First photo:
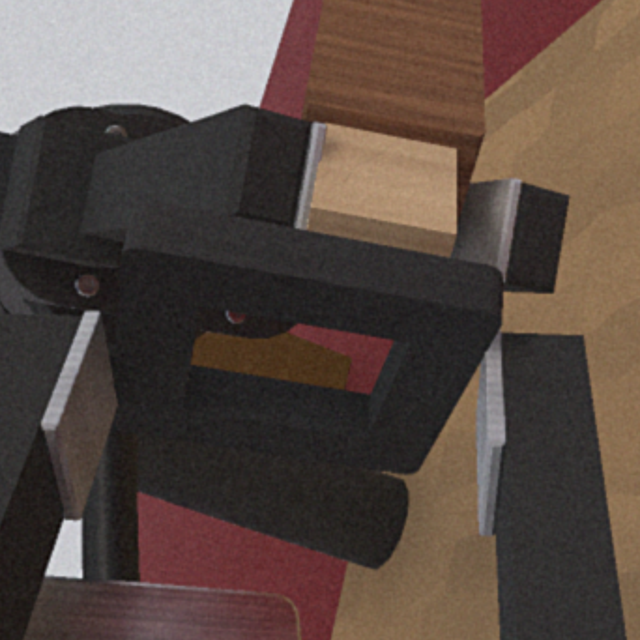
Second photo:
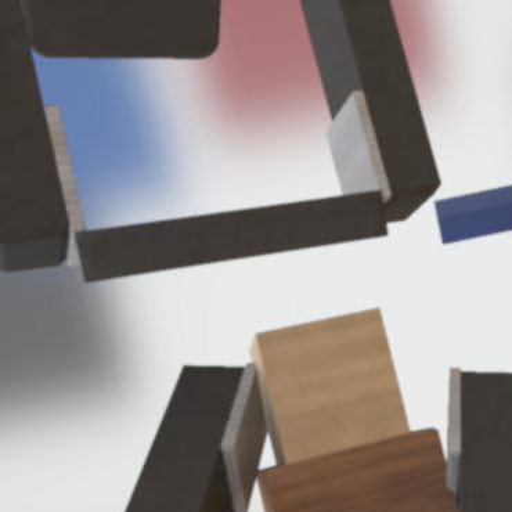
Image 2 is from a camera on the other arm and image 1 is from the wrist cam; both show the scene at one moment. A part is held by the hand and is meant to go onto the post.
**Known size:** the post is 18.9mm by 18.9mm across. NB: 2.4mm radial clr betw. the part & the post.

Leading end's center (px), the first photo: x=296, y=331
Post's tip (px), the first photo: x=370, y=275
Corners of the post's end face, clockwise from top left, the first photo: x=311, y=207, x=457, y=234, x=425, y=338, x=290, y=314
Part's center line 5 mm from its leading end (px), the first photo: x=291, y=366
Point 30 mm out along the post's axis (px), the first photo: x=355, y=448
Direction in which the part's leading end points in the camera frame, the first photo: [0.04, -0.81, 0.58]
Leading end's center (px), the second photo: x=237, y=259
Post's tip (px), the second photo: x=311, y=329
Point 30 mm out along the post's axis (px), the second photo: x=268, y=150
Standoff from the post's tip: 13.4 mm
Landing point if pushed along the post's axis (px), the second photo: x=257, y=341
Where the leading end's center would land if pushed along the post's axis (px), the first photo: x=307, y=262
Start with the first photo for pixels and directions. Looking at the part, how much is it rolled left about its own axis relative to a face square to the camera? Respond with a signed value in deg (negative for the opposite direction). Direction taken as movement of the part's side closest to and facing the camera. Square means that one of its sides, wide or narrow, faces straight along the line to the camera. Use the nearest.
-5
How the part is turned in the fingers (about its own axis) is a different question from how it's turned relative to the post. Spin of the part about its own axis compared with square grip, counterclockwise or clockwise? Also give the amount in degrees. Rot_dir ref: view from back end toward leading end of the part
Clockwise, 13°
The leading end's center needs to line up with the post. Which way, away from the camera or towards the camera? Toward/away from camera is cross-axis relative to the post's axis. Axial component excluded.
Away
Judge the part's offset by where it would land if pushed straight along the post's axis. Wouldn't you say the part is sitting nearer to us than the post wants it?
Yes
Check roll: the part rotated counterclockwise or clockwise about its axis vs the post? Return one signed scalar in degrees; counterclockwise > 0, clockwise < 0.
-2
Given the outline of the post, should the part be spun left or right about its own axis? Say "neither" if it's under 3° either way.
neither
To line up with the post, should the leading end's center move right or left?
Right
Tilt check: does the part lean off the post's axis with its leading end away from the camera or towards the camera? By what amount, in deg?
Towards, 13°
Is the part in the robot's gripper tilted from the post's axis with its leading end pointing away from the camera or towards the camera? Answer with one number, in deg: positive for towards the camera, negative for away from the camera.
13
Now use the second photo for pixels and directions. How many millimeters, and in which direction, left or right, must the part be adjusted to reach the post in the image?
8.6 mm, right
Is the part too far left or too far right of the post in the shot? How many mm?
Left, 8.6 mm
